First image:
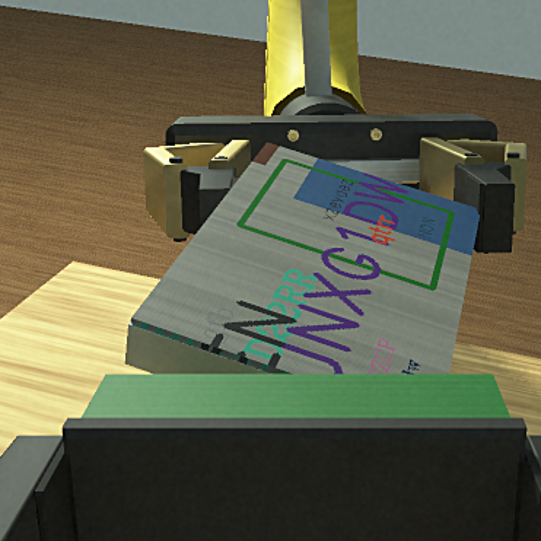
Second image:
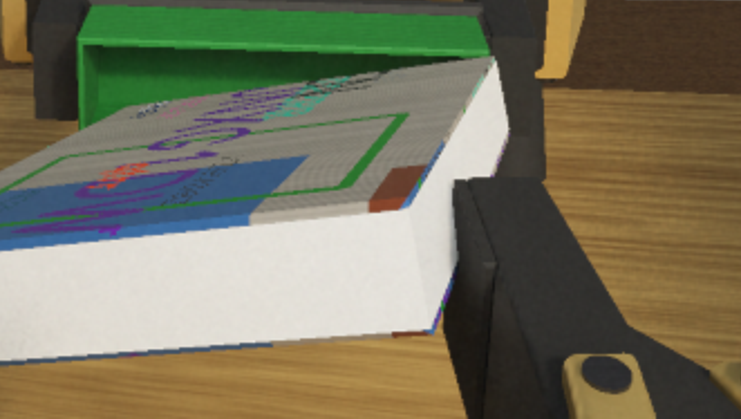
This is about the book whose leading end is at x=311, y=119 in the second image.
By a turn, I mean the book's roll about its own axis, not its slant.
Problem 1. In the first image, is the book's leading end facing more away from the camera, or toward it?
toward
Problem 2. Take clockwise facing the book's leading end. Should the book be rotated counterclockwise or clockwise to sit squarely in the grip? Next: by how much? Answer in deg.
11° counterclockwise
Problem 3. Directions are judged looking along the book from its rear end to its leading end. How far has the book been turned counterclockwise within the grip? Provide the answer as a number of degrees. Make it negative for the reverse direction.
+11
